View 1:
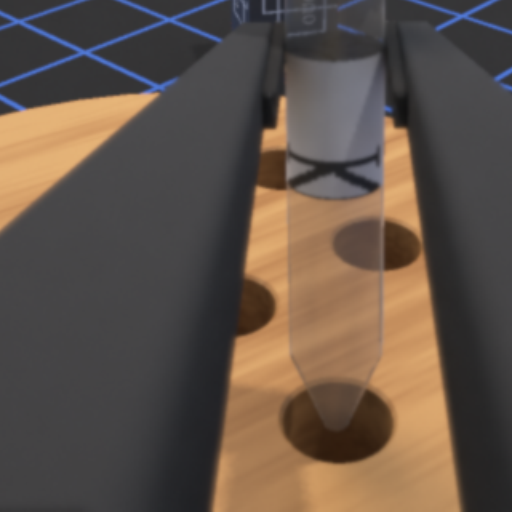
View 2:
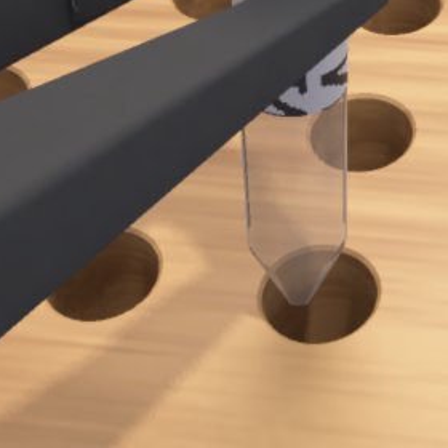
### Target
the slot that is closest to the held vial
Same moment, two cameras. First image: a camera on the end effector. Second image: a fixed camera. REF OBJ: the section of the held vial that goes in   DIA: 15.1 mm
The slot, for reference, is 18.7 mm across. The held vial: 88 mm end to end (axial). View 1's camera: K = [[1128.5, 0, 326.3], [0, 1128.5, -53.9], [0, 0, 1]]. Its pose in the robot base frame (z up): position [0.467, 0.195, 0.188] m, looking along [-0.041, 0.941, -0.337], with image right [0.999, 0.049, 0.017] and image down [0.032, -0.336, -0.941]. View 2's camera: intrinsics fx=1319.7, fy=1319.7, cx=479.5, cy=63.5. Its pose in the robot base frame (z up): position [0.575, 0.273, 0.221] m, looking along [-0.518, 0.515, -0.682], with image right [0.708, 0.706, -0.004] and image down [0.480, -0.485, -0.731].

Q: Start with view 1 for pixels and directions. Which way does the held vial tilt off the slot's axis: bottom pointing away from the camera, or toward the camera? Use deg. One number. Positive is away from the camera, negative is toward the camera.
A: -6.9
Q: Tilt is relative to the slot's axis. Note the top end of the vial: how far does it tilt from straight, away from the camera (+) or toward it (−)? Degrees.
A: 6.9°
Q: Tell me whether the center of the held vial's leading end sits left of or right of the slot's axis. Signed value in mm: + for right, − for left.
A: 0
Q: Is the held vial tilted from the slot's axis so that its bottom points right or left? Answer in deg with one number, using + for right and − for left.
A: 1.4
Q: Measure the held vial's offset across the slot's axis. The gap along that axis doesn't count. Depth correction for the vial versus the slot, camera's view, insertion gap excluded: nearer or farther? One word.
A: farther
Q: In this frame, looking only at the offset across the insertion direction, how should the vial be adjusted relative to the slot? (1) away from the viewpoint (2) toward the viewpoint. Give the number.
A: 1
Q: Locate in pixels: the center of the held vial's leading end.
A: [336, 423]
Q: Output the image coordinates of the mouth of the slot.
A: [338, 417]
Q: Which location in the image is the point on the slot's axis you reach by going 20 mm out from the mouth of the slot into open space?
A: [340, 319]
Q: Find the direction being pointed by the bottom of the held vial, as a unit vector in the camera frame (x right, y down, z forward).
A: [0.00, 0.98, 0.22]
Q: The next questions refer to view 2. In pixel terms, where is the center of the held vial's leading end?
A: [299, 297]
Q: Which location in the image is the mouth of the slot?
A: [319, 292]
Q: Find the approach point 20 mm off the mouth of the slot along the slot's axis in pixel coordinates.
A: [307, 211]
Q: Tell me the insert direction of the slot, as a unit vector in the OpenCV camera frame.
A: [0.00, 0.73, 0.68]
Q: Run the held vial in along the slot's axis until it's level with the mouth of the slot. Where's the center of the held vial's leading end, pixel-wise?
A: [300, 305]
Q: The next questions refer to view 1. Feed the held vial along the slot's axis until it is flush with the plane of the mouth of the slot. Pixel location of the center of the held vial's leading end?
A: [335, 434]
